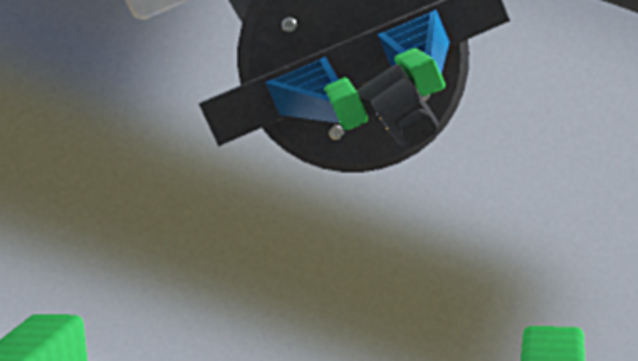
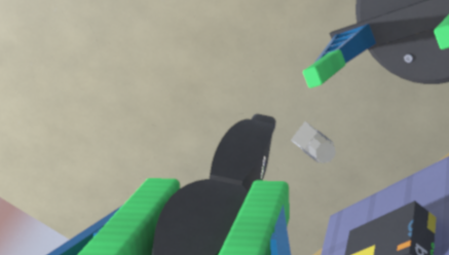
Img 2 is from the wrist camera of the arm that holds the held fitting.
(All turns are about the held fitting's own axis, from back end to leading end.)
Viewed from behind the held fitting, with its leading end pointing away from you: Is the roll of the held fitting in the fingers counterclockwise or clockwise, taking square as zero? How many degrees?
clockwise, 11°
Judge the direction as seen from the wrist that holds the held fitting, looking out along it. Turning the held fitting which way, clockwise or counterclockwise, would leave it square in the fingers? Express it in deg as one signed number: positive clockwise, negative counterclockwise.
-11
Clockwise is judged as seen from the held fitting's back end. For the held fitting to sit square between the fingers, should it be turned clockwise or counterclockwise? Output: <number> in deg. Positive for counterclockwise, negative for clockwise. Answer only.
11
